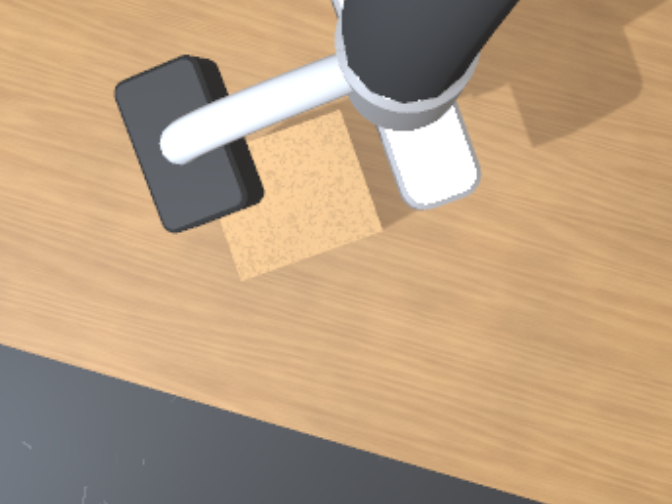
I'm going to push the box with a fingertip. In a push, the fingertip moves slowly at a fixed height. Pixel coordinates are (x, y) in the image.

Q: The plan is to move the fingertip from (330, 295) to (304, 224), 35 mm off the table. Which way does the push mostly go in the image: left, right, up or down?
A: up

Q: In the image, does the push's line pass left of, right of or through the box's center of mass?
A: Through it

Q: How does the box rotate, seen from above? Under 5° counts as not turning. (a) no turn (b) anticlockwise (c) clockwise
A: a
